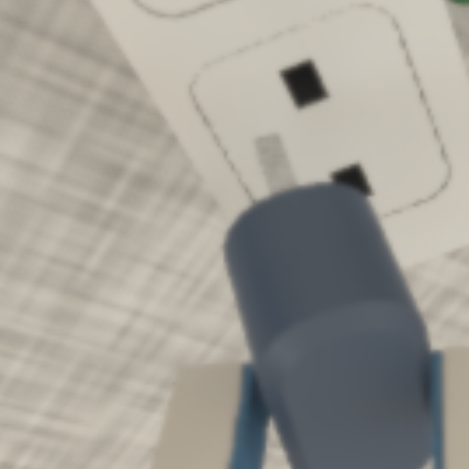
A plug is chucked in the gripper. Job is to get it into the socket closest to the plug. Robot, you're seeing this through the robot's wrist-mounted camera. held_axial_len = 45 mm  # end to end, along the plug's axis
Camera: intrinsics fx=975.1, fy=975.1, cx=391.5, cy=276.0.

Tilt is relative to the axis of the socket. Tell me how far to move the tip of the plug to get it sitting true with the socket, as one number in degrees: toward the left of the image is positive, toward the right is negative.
-7°

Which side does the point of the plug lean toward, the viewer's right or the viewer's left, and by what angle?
The viewer's left, 7°

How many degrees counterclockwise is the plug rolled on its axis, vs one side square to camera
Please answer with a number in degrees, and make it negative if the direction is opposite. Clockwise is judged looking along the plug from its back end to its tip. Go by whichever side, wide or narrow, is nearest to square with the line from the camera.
-3

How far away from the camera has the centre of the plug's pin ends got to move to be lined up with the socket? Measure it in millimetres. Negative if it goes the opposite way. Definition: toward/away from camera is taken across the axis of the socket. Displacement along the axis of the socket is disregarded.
-5.1

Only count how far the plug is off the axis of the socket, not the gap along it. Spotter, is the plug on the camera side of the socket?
No

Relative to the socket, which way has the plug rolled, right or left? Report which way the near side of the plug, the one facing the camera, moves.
Right

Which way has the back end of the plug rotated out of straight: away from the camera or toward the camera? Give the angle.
Away from the camera, 2°

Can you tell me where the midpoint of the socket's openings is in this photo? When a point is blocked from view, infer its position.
(329, 136)

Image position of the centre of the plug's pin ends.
(283, 201)

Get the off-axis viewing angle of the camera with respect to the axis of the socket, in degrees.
37°

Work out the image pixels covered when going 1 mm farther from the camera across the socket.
5.0

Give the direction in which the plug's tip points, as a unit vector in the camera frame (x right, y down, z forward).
[-0.30, -0.69, 0.66]

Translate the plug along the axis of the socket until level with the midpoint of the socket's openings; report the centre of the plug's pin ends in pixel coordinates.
(278, 172)

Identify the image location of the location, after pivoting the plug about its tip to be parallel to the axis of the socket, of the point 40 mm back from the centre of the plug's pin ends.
(317, 394)
